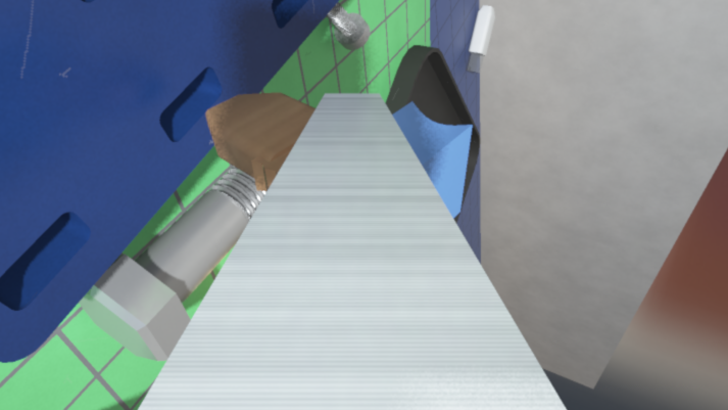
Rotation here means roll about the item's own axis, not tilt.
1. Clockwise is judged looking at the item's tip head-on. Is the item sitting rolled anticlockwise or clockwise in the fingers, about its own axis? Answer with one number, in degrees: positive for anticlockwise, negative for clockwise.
-1
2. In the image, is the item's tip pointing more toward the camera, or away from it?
away
